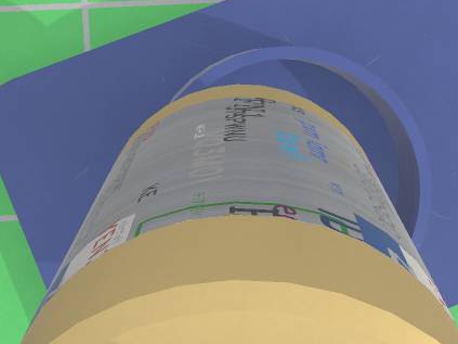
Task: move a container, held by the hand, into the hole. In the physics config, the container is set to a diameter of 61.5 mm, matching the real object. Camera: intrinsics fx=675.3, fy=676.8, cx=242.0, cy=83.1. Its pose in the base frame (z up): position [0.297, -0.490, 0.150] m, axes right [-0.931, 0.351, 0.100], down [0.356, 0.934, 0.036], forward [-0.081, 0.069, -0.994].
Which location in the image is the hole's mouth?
[289, 194]
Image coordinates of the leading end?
[242, 214]
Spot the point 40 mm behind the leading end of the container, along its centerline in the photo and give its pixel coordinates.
[242, 315]
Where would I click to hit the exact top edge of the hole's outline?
[289, 58]
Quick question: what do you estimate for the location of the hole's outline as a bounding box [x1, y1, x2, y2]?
[152, 58, 419, 328]
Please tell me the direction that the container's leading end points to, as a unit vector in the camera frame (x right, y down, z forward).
[0.00, -0.23, 0.97]
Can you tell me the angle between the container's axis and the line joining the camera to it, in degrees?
24.5°
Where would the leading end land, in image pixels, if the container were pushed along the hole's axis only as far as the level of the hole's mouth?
[237, 202]
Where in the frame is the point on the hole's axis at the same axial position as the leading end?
[299, 206]
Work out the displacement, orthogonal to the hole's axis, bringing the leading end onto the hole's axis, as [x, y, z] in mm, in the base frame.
[-12.7, 2.9, 0.0]
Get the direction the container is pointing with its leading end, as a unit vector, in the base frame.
[-0.16, -0.15, -0.98]
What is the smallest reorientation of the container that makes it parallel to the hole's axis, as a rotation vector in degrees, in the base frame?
[9, -9, 0]
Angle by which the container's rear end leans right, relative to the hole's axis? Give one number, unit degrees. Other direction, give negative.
-5.5
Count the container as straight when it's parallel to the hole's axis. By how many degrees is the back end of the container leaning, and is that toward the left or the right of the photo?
5.5°, toward the left.
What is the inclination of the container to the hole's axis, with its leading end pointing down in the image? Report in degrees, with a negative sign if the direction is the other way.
-11.4
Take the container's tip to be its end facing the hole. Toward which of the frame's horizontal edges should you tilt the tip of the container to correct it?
Toward the bottom edge
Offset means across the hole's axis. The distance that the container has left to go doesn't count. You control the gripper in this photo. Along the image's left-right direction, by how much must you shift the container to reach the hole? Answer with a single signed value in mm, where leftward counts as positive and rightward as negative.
-12.9 mm
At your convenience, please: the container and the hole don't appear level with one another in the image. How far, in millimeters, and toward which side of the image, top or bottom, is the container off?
Toward the bottom, 1.7 mm
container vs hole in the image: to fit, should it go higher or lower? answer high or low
high
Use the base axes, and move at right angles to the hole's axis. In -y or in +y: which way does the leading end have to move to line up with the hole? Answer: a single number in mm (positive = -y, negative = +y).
-2.9
